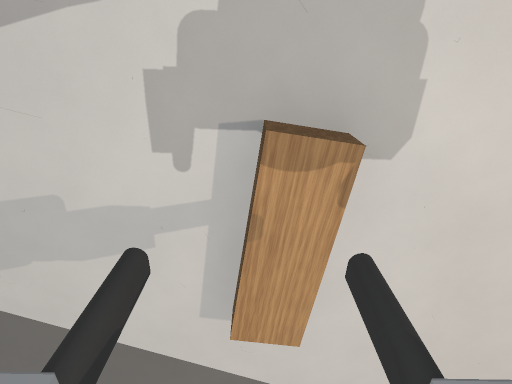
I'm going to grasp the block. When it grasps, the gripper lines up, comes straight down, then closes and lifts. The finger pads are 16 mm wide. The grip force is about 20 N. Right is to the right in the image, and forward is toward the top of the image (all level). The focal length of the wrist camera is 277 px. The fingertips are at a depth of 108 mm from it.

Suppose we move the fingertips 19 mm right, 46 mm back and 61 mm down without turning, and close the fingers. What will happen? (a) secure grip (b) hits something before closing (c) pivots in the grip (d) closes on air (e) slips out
a

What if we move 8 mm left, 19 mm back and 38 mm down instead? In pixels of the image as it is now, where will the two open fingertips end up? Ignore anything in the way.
(165, 244) and (306, 248)

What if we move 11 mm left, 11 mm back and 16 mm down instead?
(141, 260) and (308, 264)
